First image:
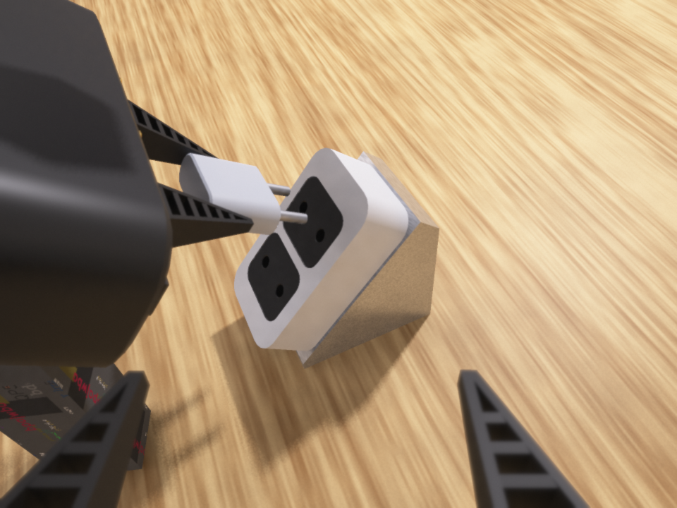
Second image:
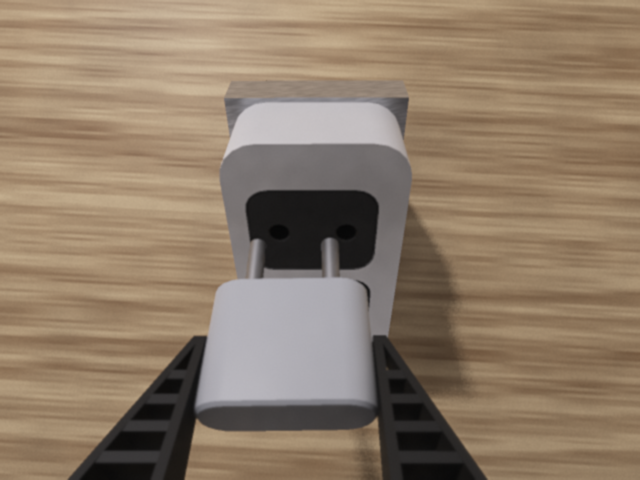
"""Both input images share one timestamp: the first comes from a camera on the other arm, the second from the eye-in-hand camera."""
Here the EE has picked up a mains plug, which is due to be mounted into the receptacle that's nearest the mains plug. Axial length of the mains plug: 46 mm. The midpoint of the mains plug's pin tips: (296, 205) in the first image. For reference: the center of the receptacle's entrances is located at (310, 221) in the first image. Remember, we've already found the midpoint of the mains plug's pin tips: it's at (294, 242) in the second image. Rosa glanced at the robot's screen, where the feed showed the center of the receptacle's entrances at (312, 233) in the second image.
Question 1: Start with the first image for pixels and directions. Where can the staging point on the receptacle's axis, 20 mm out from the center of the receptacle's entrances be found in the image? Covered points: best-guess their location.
(273, 210)
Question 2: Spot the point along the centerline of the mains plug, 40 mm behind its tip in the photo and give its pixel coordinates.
(208, 191)
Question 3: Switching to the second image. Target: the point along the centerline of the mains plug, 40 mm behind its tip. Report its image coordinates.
(287, 388)
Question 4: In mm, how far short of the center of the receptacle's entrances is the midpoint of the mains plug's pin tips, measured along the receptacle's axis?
7.7 mm
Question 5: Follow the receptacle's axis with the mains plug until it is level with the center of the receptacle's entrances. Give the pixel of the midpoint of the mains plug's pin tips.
(295, 224)
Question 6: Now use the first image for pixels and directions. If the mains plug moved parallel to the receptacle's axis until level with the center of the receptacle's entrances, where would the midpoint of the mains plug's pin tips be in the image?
(310, 209)
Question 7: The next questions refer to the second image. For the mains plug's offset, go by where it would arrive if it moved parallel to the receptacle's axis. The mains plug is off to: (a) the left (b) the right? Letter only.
a
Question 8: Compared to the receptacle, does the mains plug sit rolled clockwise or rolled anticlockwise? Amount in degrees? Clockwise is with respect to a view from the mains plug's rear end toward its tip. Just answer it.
anticlockwise, 1°
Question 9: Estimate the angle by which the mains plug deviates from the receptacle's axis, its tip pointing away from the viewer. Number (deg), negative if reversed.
-7
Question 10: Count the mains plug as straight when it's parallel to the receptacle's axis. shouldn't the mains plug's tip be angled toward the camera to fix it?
no
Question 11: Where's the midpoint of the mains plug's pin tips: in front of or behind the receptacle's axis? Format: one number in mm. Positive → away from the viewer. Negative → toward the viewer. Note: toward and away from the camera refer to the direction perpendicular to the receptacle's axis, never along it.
-2.7
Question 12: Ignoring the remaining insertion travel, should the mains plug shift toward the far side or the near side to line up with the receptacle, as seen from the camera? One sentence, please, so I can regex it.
It should shift toward the far side.
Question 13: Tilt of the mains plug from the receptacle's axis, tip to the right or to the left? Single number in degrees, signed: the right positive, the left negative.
-1
